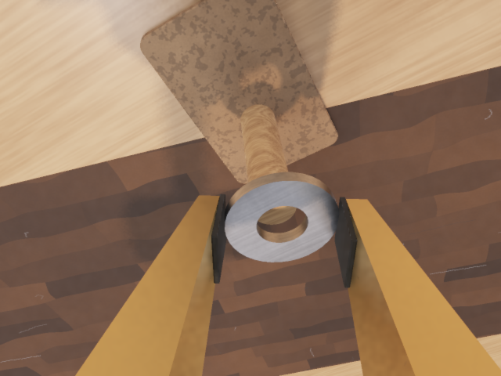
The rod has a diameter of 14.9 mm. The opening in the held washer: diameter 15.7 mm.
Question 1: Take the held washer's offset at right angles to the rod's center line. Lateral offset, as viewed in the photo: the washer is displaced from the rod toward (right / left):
Right
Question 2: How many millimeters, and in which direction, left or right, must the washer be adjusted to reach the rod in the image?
2 mm, left
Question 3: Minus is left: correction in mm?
-2 mm
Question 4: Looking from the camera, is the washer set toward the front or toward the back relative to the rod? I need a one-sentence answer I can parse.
It is set toward the front.
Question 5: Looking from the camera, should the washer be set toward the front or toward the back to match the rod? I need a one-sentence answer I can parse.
It should be set toward the back.
